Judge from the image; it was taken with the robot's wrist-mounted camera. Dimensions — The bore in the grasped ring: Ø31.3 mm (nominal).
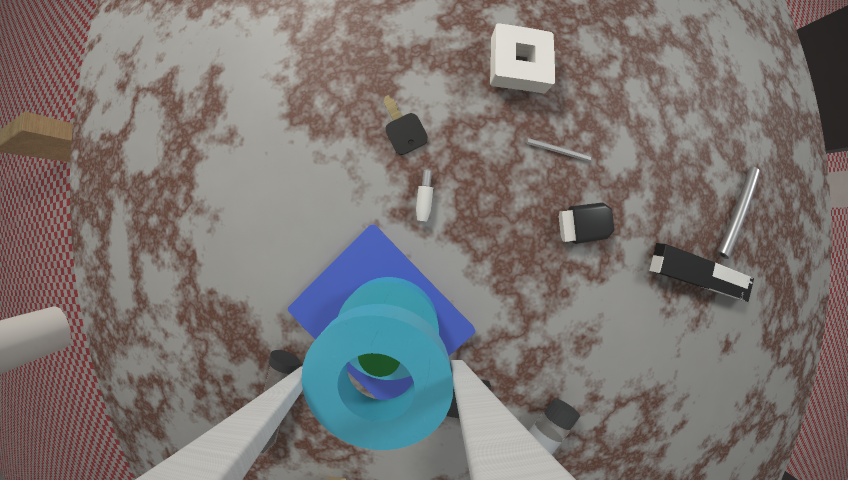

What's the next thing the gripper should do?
It's lined up and straight, so push it straight on.
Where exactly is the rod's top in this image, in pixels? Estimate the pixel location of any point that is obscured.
(379, 357)
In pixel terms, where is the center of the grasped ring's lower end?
(381, 369)
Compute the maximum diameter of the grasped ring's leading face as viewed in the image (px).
135
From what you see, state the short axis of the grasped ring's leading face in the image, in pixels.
121
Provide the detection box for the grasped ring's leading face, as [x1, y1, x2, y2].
[315, 304, 449, 426]
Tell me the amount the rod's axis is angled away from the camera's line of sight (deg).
23
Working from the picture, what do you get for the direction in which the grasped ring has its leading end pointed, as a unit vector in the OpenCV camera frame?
[-0.01, -0.05, 1.00]
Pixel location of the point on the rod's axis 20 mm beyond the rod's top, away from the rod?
(373, 373)
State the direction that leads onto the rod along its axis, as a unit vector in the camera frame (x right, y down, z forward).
[0.00, -0.05, 1.00]
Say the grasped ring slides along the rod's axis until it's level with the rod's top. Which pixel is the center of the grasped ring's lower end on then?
(384, 358)
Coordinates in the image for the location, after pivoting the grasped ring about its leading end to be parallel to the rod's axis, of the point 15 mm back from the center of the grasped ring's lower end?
(377, 383)
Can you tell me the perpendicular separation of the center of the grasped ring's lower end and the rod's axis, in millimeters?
3
